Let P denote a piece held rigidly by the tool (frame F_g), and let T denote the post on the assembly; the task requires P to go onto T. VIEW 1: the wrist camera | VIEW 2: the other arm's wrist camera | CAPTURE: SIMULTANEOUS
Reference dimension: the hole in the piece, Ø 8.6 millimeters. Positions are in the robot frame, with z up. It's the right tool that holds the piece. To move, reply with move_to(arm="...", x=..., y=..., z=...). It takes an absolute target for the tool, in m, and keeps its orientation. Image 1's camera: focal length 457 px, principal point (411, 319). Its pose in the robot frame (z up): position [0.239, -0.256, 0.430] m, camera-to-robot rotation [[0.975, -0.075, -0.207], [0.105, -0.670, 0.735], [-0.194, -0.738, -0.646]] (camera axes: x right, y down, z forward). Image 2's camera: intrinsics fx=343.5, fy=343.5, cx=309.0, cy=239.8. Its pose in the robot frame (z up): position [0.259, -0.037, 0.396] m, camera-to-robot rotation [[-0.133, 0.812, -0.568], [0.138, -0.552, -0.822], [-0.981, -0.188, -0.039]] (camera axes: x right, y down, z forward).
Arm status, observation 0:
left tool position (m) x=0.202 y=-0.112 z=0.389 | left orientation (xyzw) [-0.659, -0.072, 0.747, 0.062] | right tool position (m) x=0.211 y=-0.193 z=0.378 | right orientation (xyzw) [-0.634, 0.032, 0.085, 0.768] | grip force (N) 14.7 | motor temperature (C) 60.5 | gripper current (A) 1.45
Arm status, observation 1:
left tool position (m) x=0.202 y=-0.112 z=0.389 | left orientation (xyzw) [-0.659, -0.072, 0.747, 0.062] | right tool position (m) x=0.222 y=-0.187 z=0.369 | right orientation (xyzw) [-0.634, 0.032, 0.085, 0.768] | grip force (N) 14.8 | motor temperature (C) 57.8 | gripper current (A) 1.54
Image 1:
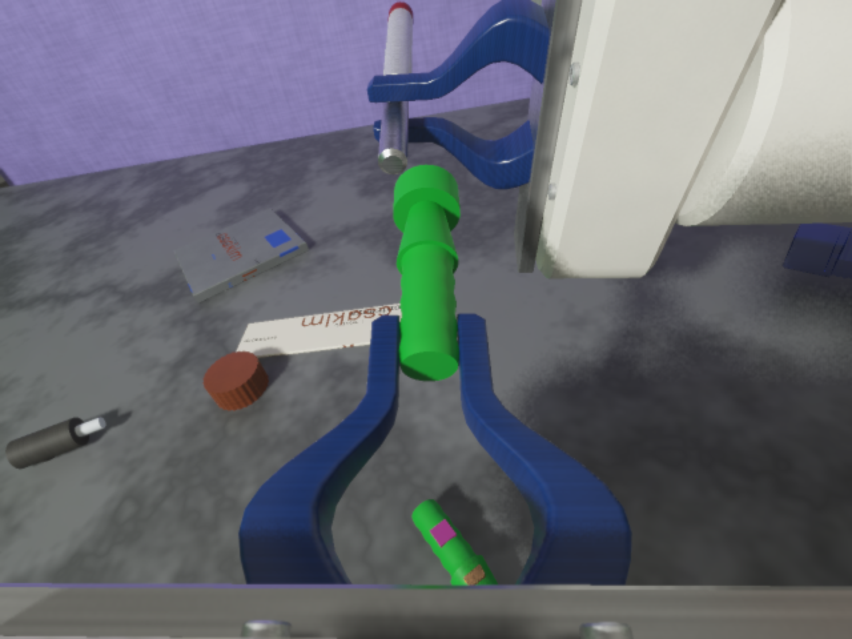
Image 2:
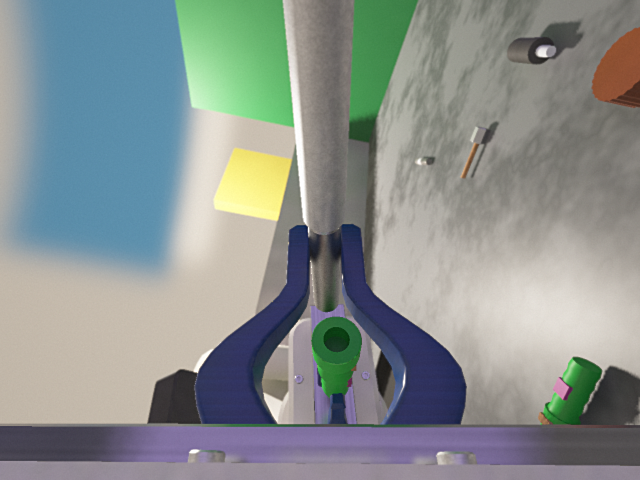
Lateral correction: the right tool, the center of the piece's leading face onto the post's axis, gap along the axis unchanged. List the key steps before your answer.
Now at x=0.222 y=-0.187 z=0.369
Move by x=-0.008 y=-0.001 z=0.004
x: 0.222 - 0.008 = 0.214
y: -0.187 - 0.001 = -0.188
z: 0.369 + 0.004 = 0.373
Answer: move_to(arm="right", x=0.214, y=-0.188, z=0.373)

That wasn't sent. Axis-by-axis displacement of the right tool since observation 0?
x=0.011 y=0.006 z=-0.009

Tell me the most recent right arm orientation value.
[-0.634, 0.032, 0.085, 0.768]

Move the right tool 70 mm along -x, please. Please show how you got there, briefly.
Now at x=0.222 y=-0.187 z=0.369
Move by x=-0.070 y=0.000 z=0.000
x: 0.222 - 0.070 = 0.152
y: -0.187 + 0.000 = -0.187
z: 0.369 + 0.000 = 0.369
Answer: move_to(arm="right", x=0.152, y=-0.187, z=0.369)
